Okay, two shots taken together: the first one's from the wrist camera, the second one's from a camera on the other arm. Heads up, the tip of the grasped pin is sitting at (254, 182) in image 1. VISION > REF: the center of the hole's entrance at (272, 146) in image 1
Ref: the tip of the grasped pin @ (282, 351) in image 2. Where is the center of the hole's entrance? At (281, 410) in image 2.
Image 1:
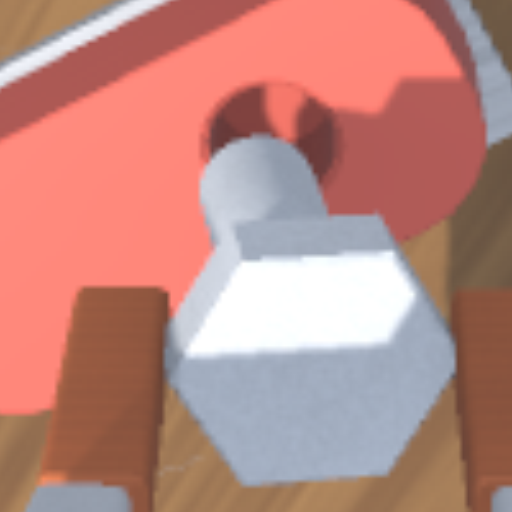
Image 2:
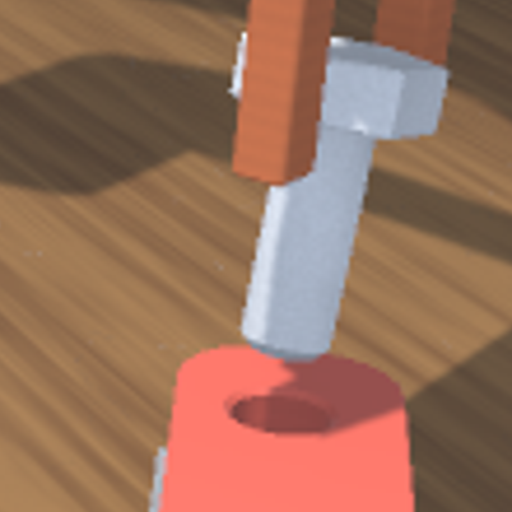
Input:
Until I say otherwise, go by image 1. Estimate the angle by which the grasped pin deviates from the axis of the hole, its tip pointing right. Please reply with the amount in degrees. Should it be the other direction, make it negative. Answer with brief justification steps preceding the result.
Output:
Tip at (254, 182)
30 mm back along its center line: (301, 324)
If it were straight, that would be at (246, 322)
The difference has a component of 55.3 px right
At about 11.13 px/mm, that's 55.3 / 11.13 = 5.0 mm
Its tail end leans asin(5.0 / 30) = 10° that way, so its tip points left
=> -10

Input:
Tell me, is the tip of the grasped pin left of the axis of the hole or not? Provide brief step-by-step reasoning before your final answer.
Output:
Tip at (254, 182), hole at (272, 146)
Gap along the axis ≈ 9.0 mm
Pushed straight in, it lands at (256, 146)
Its miss has a component of 15.6 px left
Scale that way ≈ 9.49 px/mm
Offset = 15.6 / 9.49 = 1.6 mm
=> Yes
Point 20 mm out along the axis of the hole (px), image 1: (268, 230)
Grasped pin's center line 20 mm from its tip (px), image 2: (314, 200)
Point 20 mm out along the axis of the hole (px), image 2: (299, 267)
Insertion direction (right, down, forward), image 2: [-0.08, 0.88, 0.47]
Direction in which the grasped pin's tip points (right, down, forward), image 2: [-0.18, 0.92, 0.34]
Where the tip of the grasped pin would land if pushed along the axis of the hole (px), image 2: (275, 414)
